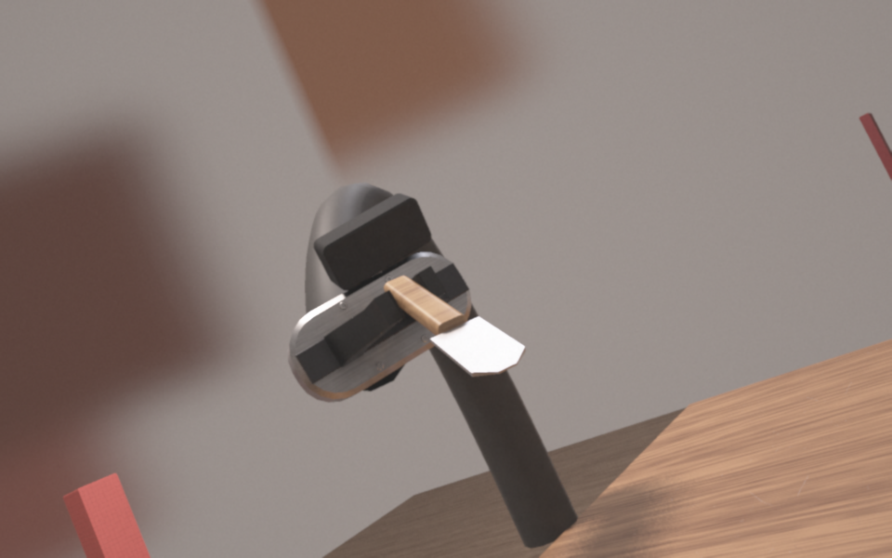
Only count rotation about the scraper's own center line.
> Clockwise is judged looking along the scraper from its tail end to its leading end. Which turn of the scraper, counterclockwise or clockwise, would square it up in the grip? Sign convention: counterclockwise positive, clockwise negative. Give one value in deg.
-6

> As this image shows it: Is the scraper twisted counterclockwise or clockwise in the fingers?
clockwise

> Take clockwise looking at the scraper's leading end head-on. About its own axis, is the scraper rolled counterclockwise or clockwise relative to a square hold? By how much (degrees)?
clockwise, 6 deg

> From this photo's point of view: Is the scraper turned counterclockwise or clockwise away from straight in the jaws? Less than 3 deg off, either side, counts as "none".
clockwise
